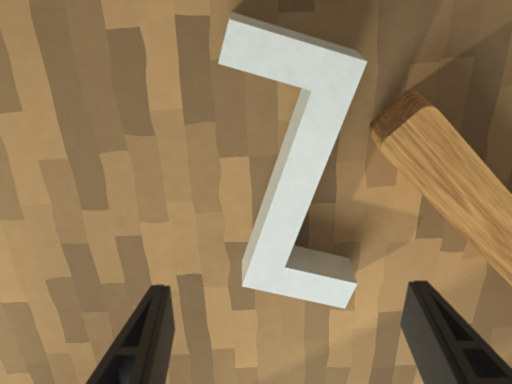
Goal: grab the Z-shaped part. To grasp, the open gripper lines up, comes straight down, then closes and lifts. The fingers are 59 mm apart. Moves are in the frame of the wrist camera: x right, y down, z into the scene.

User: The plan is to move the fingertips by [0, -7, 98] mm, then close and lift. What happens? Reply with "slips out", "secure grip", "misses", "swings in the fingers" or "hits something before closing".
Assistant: secure grip

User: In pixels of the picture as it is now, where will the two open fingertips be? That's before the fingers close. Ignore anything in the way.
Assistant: [210, 239] and [336, 238]
